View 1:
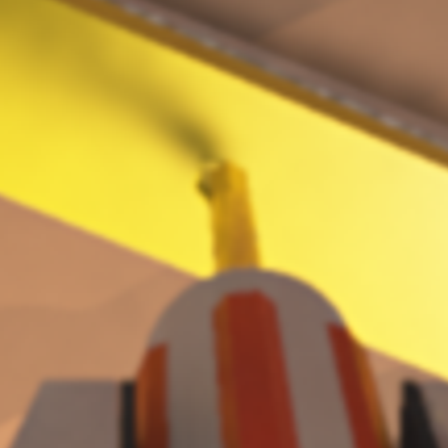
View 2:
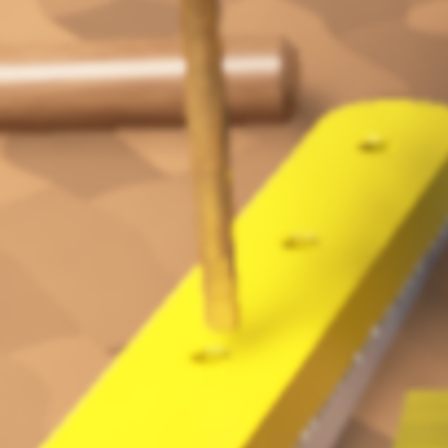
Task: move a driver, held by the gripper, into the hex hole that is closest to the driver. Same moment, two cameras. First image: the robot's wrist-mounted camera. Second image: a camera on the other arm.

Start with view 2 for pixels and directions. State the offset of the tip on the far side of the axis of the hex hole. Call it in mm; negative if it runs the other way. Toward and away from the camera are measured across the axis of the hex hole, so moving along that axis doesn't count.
-0.7
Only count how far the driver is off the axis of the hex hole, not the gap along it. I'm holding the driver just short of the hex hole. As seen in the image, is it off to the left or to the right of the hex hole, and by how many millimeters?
To the right, 1.9 mm
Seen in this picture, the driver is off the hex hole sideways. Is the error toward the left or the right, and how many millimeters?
Toward the right, 1.9 mm
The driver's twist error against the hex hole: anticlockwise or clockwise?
The twist error is anticlockwise.
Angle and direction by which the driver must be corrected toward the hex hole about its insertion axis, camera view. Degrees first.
23° clockwise
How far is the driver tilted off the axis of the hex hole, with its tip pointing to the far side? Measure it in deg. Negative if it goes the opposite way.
0
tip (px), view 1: (227, 179)
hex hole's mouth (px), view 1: (219, 184)
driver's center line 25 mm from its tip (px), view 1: (238, 266)
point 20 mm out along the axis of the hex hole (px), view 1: (225, 250)
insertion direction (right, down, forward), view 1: [0.00, -0.41, 0.91]
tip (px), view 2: (222, 327)
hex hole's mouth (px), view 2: (209, 356)
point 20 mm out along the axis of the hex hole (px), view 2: (197, 203)
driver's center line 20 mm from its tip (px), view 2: (211, 171)
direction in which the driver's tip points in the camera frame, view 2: [0.07, 0.88, 0.48]
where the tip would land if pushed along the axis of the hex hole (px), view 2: (224, 358)
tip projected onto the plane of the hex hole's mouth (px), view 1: (226, 167)
